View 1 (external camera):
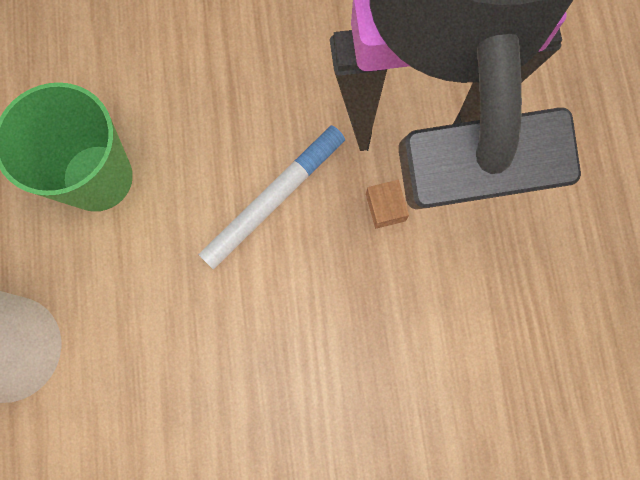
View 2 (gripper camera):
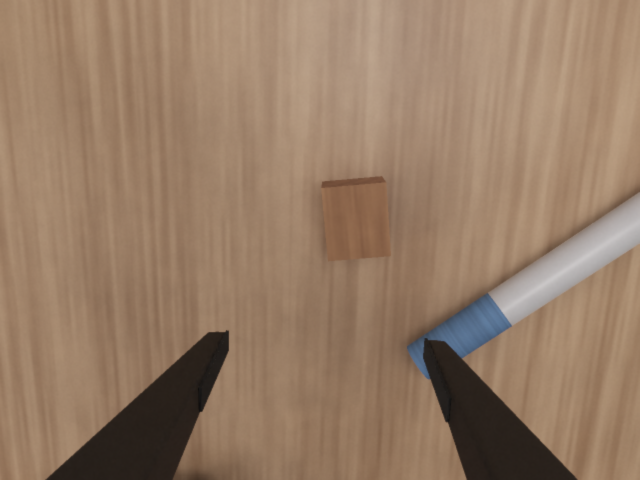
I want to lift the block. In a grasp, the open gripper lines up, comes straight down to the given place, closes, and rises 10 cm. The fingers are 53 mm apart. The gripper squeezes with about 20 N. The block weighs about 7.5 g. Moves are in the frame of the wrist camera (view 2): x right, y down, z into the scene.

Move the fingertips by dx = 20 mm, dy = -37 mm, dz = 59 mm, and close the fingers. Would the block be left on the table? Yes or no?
No
